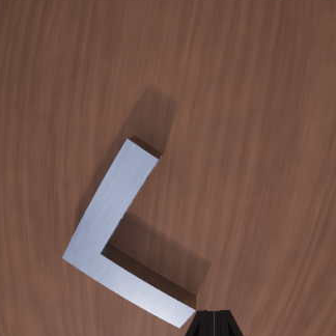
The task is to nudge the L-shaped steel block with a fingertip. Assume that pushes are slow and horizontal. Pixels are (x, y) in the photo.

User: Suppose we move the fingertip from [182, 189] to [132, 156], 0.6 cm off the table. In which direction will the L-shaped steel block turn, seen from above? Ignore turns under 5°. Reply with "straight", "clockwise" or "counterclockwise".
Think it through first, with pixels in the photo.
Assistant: In the photo, it goes mostly left.
The center of mass is at [123, 245].
The push's line passes above the center of mass.
Pushing left, above the center of mass, turns it counterclockwise.
Answer: counterclockwise
